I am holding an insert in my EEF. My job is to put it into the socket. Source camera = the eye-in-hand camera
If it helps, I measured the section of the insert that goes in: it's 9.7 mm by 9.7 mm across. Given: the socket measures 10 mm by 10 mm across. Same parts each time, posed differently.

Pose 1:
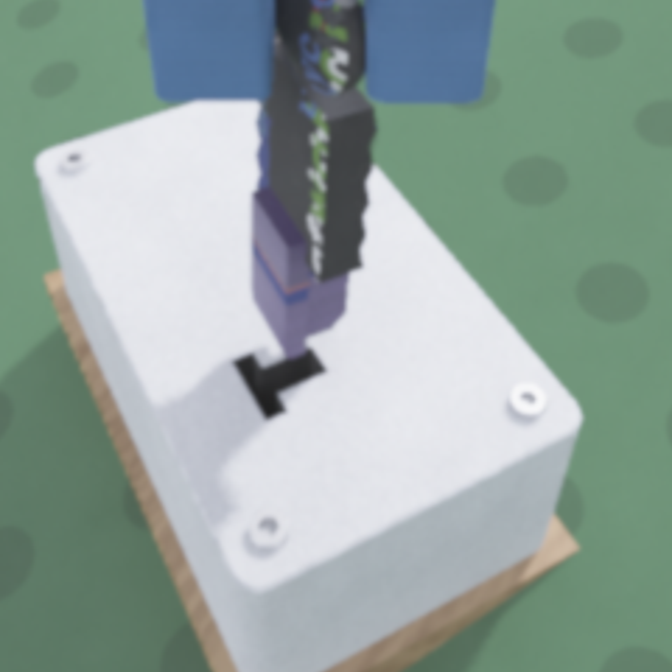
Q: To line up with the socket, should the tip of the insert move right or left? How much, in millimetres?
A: Left, 2.4 mm

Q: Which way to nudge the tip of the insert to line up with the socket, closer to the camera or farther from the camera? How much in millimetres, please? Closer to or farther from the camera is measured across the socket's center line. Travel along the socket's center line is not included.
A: Closer, 4.4 mm

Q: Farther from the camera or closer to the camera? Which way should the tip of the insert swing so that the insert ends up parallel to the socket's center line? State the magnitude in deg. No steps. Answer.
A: Farther, 2°

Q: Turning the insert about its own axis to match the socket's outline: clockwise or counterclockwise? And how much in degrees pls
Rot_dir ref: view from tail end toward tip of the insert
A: Counterclockwise, 2°

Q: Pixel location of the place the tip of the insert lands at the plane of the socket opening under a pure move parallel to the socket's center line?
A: (303, 345)

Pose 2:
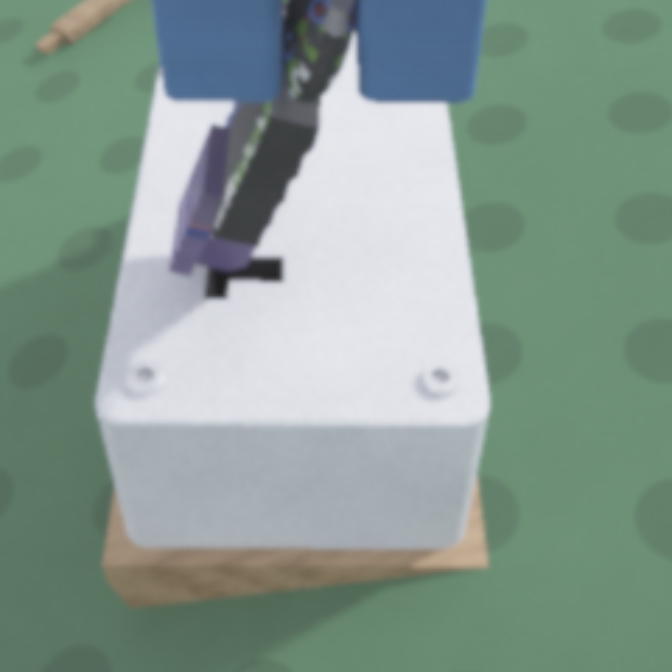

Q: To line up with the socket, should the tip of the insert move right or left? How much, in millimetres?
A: Right, 5.1 mm

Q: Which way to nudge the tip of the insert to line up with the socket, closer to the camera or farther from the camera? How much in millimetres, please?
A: Closer, 1.2 mm

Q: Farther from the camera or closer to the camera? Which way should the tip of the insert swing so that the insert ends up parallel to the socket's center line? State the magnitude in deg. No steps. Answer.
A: Closer, 14°

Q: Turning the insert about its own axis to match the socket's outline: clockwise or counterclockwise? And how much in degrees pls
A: 0°

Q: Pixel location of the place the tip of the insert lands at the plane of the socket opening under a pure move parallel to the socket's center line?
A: (205, 266)

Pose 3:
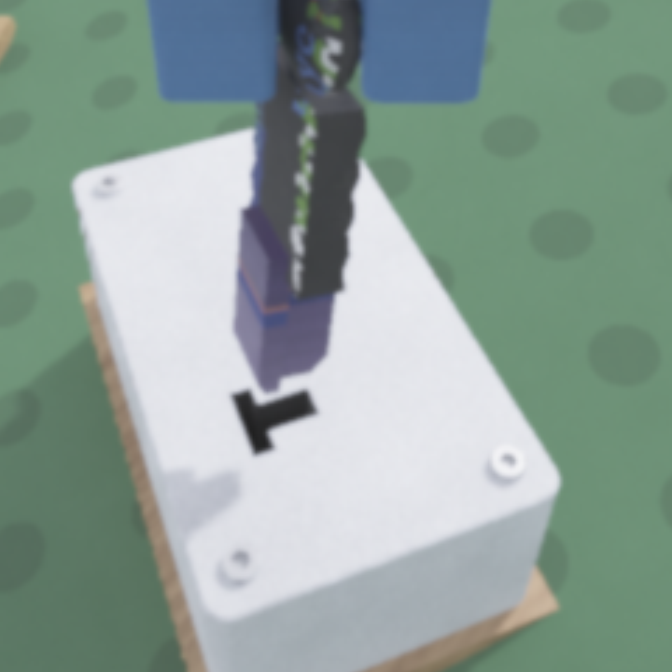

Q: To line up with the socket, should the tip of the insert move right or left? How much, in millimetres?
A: Left, 0.7 mm

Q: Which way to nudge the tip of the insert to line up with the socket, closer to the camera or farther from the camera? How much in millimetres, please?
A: Farther, 2.2 mm

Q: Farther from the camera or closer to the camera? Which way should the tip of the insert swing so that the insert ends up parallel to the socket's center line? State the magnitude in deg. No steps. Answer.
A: Farther, 10°

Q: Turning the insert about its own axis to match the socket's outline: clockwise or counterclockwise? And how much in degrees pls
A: Counterclockwise, 1°

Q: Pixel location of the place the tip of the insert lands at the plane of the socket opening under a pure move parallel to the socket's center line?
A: (284, 426)

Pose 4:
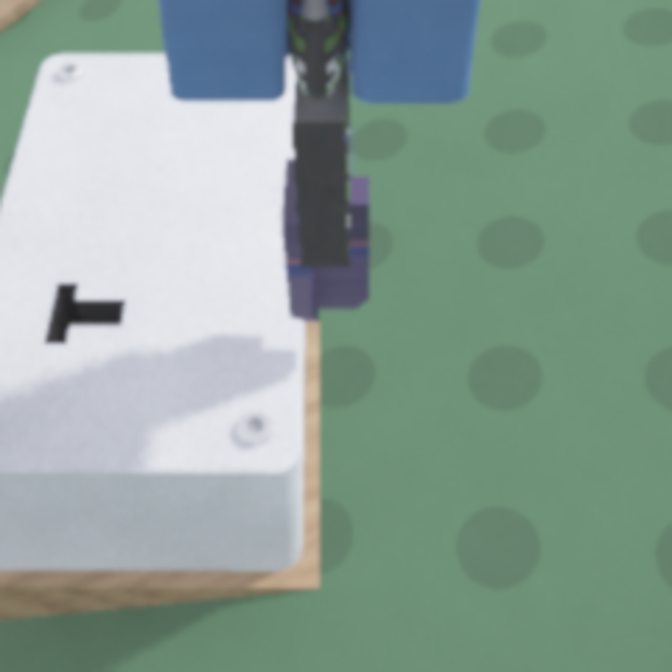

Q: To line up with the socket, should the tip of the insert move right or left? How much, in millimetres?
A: Left, 31.9 mm

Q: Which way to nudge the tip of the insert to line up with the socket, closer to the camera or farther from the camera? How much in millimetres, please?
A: Farther, 9.8 mm

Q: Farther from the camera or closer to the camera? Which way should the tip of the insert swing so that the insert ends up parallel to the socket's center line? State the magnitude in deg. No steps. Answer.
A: 0°

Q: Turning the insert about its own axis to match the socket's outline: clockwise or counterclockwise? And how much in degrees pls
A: Counterclockwise, 2°

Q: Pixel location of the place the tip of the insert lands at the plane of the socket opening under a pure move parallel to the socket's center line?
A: (330, 337)

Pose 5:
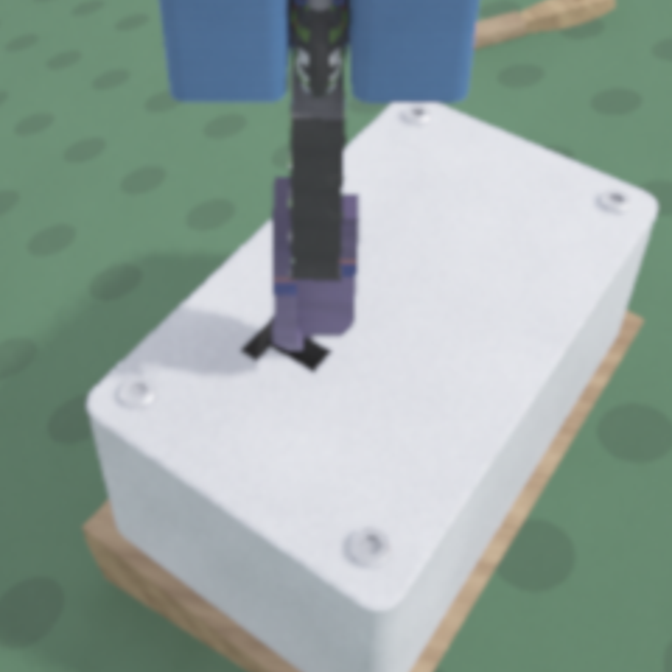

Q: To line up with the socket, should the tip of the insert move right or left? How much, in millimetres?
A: Left, 2.8 mm

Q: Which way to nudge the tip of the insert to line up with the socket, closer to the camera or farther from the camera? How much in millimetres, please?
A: Farther, 2.3 mm

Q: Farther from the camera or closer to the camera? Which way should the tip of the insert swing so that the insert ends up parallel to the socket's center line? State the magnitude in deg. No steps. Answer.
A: Farther, 1°

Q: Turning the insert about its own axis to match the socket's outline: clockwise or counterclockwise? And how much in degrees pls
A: Clockwise, 35°

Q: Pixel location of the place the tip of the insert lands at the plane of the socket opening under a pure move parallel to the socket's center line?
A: (314, 358)

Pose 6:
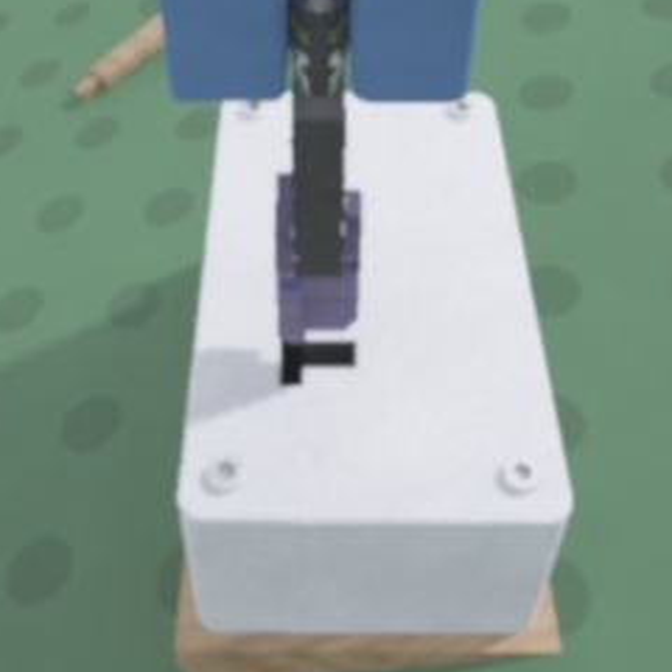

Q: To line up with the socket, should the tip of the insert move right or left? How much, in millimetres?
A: 0.0 mm

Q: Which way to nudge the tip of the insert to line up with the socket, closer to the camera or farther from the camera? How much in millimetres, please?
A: 0.0 mm

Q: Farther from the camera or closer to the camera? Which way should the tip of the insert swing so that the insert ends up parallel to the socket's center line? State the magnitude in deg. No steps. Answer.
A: 0°

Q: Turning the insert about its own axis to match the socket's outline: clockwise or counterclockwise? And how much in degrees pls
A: 0°

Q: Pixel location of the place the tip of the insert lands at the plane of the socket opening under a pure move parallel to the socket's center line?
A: (318, 354)

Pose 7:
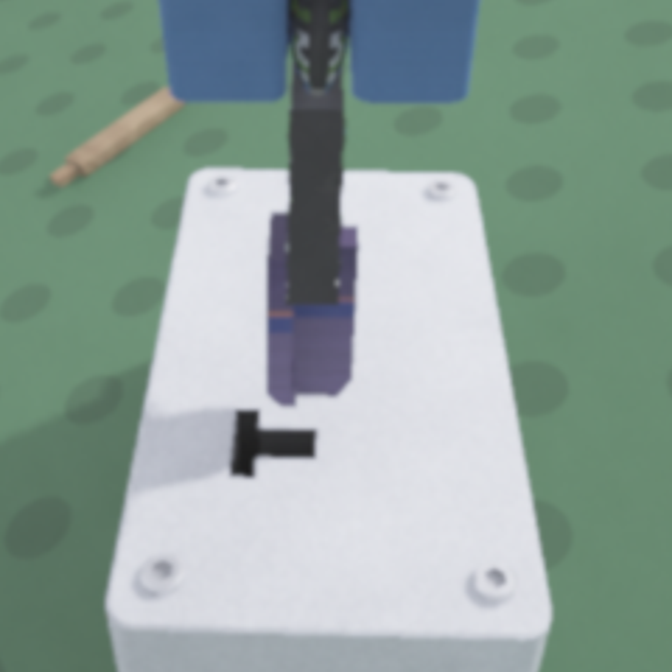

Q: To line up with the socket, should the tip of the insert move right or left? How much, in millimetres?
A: Left, 4.2 mm

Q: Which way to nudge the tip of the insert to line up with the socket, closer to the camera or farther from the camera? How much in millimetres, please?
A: Closer, 3.1 mm

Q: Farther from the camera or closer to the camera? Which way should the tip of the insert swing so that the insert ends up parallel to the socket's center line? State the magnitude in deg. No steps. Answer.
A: Farther, 7°

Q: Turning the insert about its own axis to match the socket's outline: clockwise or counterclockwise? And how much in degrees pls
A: Clockwise, 1°

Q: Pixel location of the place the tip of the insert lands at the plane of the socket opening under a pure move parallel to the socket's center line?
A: (309, 422)

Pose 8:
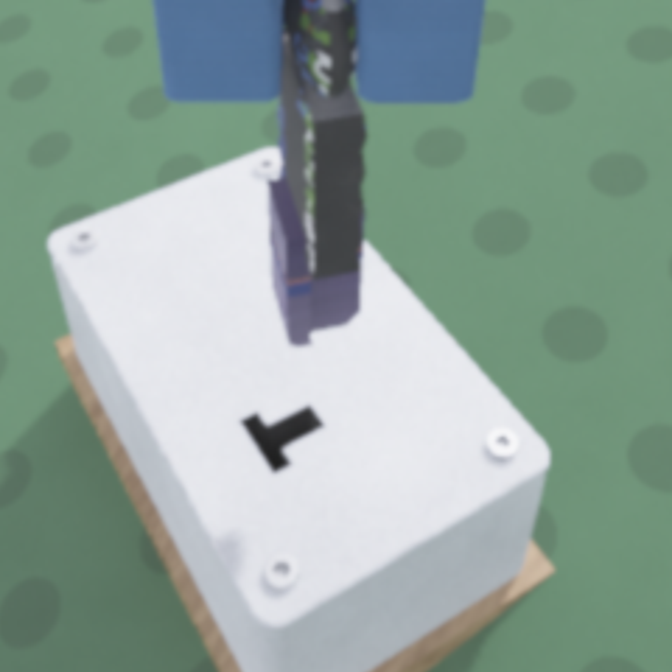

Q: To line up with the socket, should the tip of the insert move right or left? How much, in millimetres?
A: Left, 4.6 mm

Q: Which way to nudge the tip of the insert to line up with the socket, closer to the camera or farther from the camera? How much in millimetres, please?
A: Closer, 0.8 mm

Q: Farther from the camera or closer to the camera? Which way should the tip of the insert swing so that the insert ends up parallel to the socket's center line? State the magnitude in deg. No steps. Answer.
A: Closer, 1°

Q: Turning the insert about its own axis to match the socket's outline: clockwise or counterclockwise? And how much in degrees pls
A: Counterclockwise, 17°

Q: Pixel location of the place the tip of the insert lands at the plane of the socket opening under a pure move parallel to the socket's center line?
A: (319, 424)
